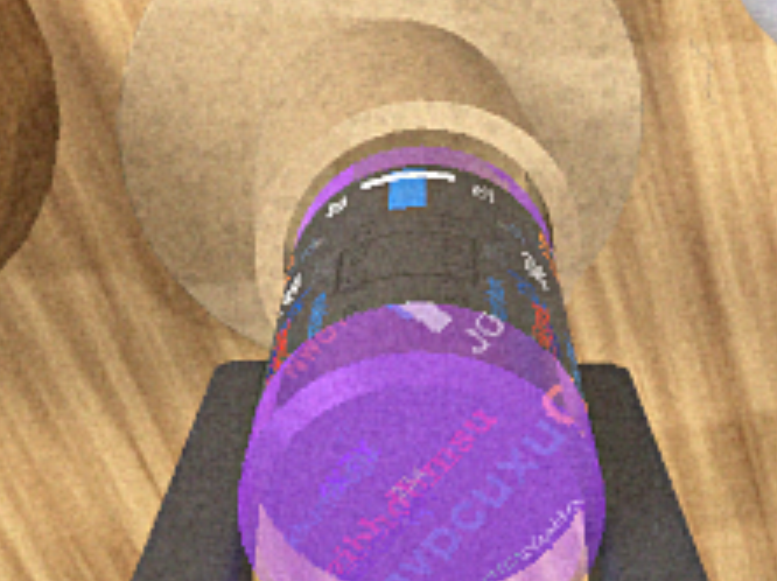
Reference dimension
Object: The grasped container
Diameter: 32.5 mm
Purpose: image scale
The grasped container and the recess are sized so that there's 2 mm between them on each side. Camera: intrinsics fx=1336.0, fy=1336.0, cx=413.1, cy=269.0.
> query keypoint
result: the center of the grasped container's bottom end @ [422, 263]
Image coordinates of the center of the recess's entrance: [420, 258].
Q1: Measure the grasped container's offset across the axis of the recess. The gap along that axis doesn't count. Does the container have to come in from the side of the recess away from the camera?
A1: No
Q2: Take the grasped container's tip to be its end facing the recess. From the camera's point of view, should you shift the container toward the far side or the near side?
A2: The far side
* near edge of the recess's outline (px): [384, 134]
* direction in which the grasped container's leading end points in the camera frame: [0.01, -0.40, 0.91]
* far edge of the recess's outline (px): [452, 371]
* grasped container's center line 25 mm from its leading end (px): [422, 354]
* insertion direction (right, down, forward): [-0.11, -0.42, 0.90]
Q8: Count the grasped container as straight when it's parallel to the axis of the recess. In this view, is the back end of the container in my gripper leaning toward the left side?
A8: Yes
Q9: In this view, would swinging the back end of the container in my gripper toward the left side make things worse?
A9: Yes
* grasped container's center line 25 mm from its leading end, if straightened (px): [450, 357]
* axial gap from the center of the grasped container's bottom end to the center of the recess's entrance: 9.5 mm
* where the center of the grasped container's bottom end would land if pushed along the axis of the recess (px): [414, 233]
